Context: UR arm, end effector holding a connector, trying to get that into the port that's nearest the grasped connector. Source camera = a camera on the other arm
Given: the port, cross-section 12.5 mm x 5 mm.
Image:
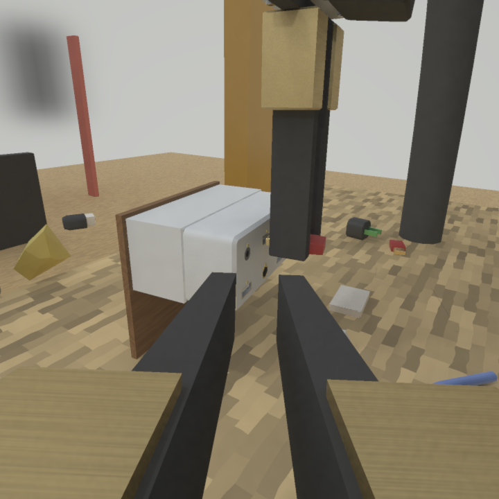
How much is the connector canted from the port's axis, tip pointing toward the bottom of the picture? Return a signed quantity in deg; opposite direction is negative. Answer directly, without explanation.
3
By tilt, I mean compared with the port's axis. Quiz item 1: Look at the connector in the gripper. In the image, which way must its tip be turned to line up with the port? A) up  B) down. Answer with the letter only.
A
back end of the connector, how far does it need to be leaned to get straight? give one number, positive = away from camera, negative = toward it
-7°
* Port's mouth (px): (266, 238)
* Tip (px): (267, 238)
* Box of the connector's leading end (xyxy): [265, 232, 270, 245]
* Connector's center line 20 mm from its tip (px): (299, 242)
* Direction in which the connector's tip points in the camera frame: [-0.96, -0.13, 0.26]
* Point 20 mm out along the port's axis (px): (296, 243)
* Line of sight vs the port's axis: 70°
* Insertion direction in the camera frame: [-0.91, -0.17, 0.38]
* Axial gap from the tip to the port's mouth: 1 mm
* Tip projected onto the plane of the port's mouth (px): (266, 238)
